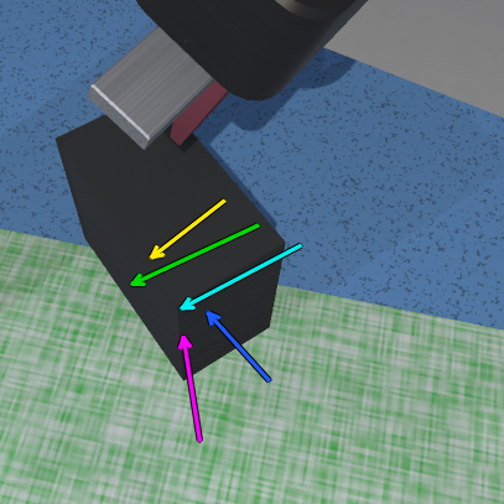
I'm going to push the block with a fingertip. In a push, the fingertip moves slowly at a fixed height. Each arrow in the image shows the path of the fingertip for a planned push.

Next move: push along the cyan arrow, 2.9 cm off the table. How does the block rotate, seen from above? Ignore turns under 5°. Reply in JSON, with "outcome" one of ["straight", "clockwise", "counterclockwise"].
{"outcome": "clockwise"}
